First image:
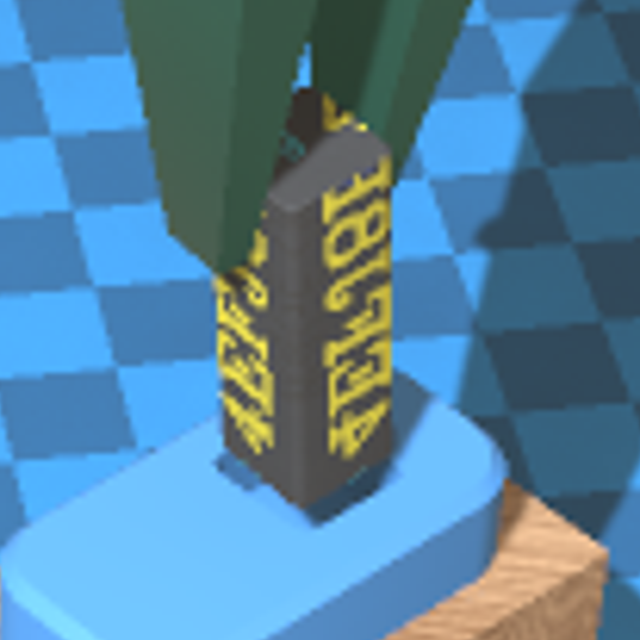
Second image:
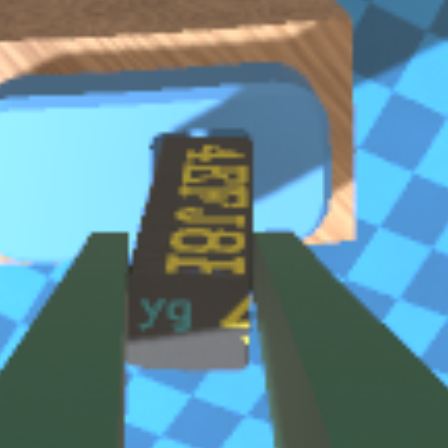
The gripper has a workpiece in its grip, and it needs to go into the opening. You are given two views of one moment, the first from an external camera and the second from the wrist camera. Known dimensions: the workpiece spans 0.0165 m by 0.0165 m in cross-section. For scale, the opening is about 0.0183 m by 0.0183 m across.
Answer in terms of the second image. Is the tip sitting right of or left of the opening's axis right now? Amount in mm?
right, 0.6 mm
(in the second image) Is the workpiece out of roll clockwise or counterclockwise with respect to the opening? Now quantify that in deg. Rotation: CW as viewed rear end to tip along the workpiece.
clockwise, 4°
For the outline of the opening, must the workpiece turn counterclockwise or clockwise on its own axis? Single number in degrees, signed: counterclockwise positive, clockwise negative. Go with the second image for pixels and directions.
4
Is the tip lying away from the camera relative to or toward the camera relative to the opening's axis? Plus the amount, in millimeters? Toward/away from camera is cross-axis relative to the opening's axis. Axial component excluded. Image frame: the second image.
toward, 0.8 mm
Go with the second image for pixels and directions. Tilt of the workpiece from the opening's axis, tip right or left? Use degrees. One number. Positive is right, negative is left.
6
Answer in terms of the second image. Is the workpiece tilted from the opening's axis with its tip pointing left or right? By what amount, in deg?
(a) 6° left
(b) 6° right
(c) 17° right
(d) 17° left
b
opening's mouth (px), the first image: (307, 468)
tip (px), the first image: (307, 447)
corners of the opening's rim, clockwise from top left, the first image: (206, 462), (310, 401), (408, 473), (305, 536)
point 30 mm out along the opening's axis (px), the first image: (322, 282)
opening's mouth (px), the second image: (202, 175)
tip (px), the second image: (206, 176)
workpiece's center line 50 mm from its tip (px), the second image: (187, 322)
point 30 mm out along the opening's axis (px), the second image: (213, 249)
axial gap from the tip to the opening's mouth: 2.6 mm
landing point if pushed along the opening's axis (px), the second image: (205, 171)
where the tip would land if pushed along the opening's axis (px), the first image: (306, 463)
